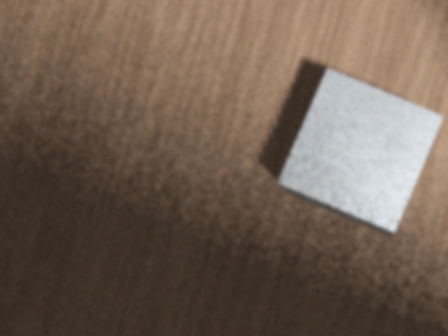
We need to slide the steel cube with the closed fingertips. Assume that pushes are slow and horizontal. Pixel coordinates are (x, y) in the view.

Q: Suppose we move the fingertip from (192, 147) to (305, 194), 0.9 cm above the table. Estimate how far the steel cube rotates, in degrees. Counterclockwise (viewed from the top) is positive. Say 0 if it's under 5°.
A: 42

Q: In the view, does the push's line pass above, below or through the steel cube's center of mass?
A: Below it

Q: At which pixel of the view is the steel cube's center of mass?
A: (361, 158)

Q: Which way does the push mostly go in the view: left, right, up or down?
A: right
